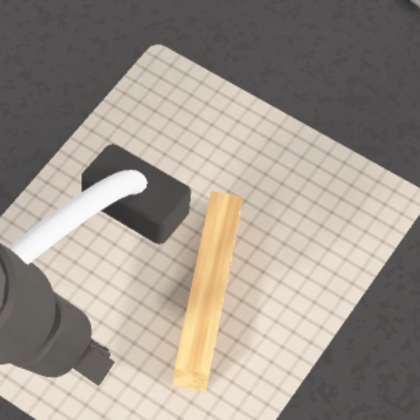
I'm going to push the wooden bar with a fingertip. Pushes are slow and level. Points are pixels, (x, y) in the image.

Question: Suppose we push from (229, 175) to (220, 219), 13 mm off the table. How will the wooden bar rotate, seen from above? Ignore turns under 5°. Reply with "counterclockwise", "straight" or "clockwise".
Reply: straight
